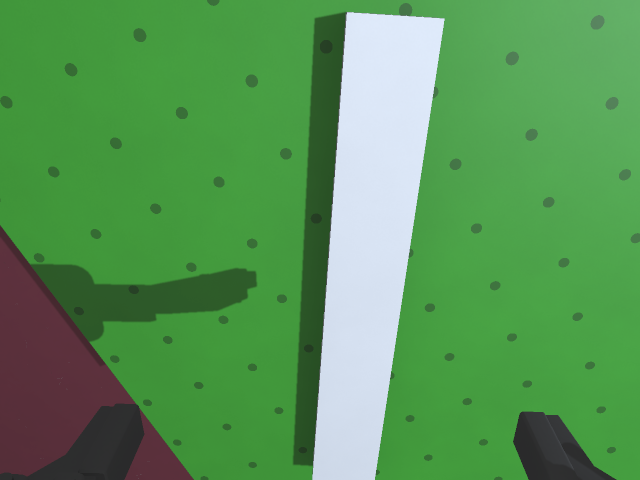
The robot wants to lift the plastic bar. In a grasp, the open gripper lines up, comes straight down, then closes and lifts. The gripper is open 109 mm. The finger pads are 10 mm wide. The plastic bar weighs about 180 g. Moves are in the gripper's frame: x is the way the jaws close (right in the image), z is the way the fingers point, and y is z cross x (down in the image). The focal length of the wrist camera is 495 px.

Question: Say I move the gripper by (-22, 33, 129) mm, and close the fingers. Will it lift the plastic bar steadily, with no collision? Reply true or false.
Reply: false
